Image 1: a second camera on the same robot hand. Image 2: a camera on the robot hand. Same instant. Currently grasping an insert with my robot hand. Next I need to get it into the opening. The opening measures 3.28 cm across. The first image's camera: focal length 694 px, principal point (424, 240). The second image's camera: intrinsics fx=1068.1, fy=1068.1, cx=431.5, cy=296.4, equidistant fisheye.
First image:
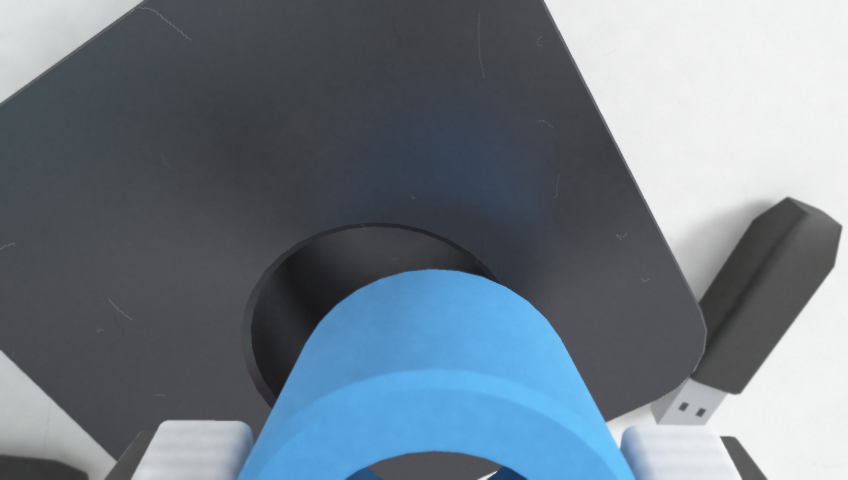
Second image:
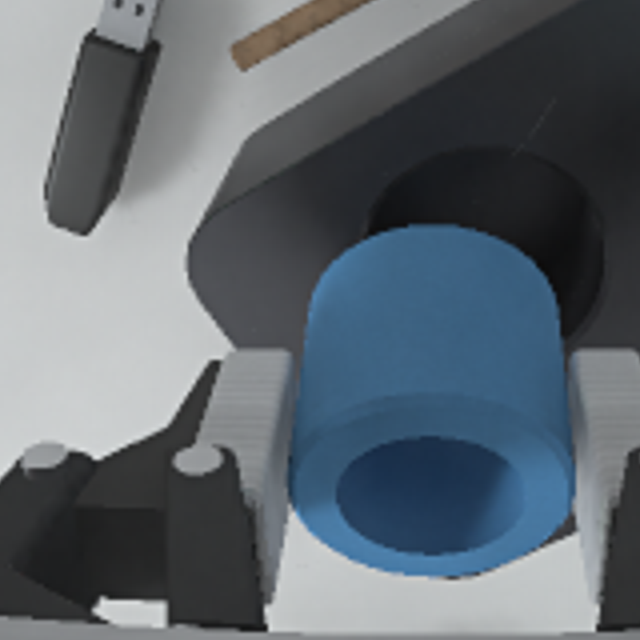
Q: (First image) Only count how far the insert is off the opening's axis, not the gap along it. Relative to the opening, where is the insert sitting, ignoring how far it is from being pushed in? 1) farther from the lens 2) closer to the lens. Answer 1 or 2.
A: 2

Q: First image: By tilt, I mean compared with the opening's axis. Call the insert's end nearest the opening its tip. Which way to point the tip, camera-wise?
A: Toward the camera.

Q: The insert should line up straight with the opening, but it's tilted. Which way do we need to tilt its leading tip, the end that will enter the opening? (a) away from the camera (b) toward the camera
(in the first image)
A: b

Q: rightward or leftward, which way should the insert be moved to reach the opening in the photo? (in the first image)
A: leftward

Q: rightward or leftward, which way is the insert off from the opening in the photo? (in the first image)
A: rightward

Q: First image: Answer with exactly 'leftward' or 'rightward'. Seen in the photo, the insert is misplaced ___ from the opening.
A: rightward
